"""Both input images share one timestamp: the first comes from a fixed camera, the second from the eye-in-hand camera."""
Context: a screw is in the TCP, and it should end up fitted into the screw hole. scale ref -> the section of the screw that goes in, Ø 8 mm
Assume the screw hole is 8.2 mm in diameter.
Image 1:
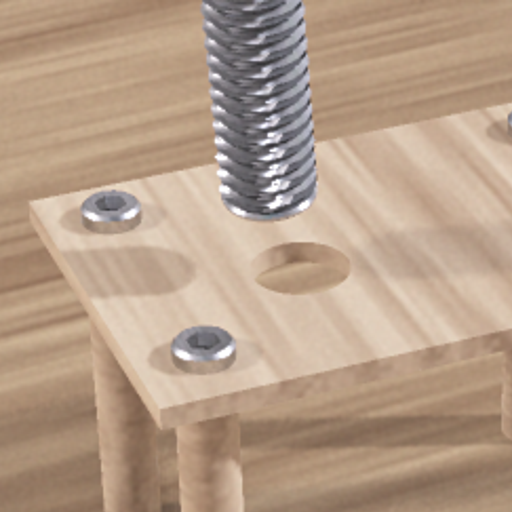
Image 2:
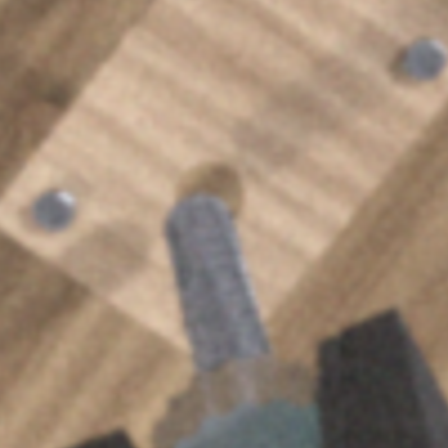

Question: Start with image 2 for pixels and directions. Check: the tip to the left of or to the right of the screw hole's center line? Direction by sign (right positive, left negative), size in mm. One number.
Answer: -2.3
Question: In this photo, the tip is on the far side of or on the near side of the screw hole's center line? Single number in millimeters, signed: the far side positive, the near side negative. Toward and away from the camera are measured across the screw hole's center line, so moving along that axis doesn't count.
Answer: +0.4
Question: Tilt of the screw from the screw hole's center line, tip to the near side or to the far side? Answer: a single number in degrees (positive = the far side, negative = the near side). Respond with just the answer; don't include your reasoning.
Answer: -5
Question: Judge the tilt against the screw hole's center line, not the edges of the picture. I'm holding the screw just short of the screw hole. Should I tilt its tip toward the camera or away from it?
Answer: Away from the camera.
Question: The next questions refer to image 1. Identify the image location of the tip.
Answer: [269, 196]
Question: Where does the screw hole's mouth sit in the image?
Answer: [300, 268]
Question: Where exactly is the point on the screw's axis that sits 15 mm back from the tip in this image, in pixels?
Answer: [255, 31]
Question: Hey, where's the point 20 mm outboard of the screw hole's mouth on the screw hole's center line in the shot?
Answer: [293, 42]
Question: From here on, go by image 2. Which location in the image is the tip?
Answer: [198, 224]
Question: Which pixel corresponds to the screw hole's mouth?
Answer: [209, 195]
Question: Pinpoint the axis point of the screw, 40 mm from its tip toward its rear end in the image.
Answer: [247, 419]
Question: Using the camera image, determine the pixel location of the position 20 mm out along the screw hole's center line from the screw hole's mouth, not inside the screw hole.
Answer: [232, 263]
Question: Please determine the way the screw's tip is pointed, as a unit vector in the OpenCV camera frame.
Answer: [-0.14, -0.49, 0.86]
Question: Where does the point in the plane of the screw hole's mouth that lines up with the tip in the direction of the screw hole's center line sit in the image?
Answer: [191, 203]
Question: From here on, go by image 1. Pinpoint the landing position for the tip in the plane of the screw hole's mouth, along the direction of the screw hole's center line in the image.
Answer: [272, 267]
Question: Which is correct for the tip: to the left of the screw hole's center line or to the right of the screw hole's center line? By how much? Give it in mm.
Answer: Left, 2.3 mm
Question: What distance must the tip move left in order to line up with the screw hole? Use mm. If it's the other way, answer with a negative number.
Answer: -2.3
